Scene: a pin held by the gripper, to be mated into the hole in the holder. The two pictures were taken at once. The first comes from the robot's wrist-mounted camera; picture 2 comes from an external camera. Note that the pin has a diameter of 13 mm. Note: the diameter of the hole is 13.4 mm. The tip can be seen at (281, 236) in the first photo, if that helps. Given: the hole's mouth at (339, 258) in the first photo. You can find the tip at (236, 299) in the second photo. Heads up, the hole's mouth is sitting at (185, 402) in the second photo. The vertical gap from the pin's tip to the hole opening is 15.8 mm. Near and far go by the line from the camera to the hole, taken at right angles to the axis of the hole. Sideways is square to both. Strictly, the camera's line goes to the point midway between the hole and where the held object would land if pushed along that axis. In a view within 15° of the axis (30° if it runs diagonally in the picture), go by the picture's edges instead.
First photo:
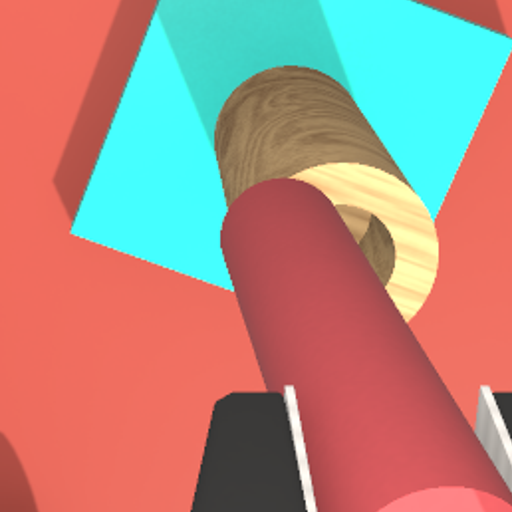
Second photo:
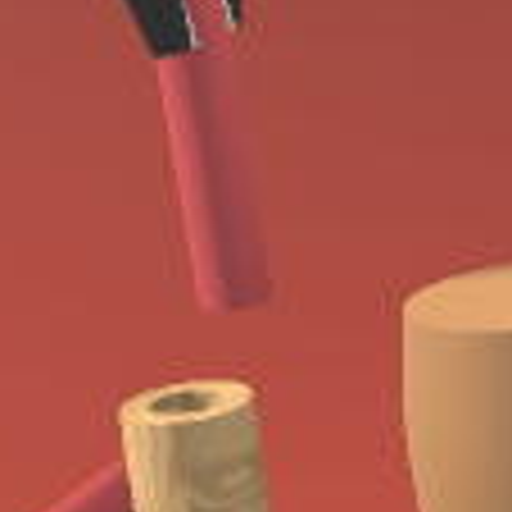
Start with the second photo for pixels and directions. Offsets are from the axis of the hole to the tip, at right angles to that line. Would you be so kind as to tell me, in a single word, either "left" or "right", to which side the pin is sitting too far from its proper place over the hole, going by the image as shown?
right
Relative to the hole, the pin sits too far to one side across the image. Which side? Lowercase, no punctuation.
right
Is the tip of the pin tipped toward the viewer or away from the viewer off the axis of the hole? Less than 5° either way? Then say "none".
none
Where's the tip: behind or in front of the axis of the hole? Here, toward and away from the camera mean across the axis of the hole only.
behind
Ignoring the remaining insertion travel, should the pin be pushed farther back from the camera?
No.
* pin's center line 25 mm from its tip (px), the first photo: (323, 329)
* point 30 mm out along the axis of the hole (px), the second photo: (160, 235)
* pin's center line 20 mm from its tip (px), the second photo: (217, 189)
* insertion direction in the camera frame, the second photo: [0.14, 0.97, 0.20]
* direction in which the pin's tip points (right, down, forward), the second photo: [0.17, 0.96, 0.24]
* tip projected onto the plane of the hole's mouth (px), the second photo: (249, 386)
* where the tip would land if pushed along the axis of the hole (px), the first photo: (267, 192)
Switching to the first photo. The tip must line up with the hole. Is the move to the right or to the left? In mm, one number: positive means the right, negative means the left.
5
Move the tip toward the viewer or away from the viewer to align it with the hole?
away
